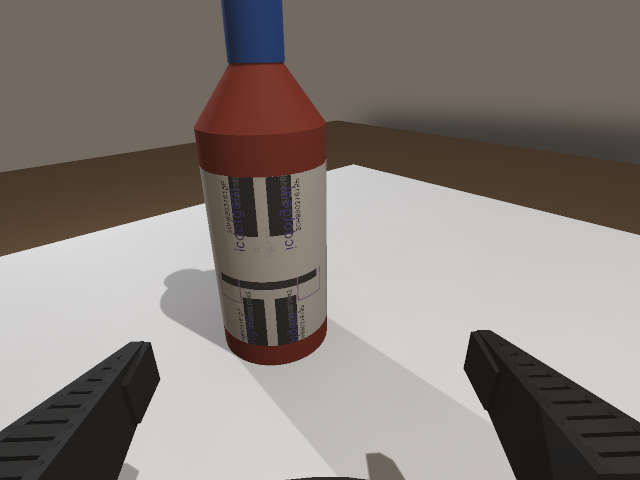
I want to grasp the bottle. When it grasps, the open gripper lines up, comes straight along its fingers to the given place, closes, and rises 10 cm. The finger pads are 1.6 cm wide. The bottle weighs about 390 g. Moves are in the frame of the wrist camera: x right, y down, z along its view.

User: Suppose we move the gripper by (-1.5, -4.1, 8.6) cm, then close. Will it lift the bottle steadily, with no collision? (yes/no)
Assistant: no
